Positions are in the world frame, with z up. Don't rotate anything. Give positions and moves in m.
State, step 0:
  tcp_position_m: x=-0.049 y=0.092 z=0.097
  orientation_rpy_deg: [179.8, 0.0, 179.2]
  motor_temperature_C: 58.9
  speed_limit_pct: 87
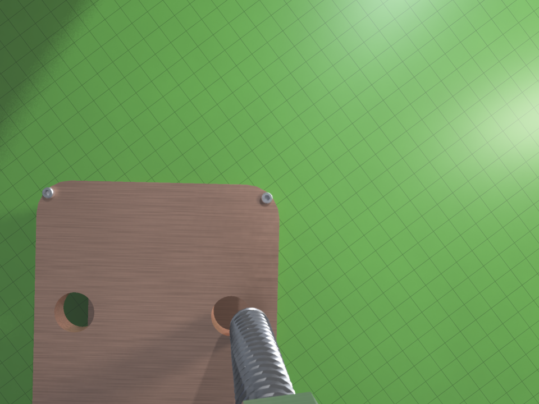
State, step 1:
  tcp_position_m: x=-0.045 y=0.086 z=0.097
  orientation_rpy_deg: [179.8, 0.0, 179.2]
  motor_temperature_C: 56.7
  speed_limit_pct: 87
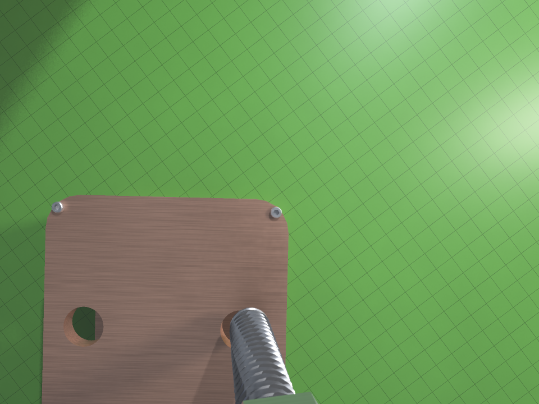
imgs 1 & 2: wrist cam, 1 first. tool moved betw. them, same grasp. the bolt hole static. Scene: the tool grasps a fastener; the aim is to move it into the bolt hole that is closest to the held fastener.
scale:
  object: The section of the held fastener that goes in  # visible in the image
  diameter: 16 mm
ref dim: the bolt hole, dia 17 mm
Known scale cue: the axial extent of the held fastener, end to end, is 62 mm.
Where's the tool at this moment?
x=-0.045 y=0.086 z=0.097

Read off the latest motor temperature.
56.7 C

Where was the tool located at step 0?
x=-0.049 y=0.092 z=0.097

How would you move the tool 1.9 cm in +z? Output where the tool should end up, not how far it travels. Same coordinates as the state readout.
x=-0.045 y=0.086 z=0.116
